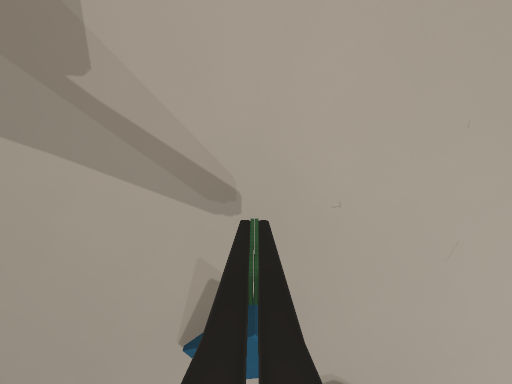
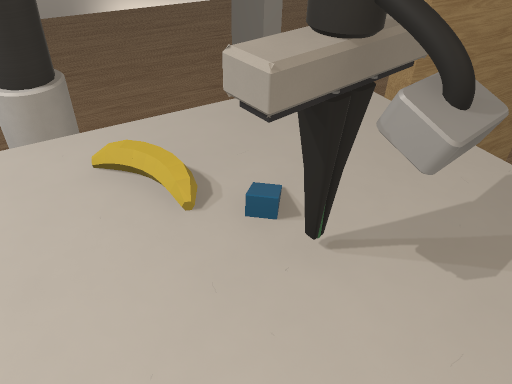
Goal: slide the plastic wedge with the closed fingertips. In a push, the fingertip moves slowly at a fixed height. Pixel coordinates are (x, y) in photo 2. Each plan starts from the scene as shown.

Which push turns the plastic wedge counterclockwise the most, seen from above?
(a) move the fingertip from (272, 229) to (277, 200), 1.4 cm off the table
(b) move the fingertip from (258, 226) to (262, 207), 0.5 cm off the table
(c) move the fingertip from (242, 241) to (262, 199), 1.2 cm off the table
(a)

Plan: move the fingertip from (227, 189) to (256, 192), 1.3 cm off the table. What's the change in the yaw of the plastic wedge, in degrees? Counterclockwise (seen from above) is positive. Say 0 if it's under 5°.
0

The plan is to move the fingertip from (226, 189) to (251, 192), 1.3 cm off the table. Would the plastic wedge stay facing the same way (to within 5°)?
Yes

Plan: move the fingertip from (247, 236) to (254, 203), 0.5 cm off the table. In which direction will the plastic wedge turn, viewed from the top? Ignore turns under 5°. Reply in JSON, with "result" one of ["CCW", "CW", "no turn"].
{"result": "CW"}

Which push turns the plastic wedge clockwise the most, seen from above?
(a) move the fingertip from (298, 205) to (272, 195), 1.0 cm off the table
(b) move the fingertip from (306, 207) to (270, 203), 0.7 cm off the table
(b)

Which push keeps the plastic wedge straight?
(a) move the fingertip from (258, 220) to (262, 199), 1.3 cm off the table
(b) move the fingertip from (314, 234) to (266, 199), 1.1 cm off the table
(a)
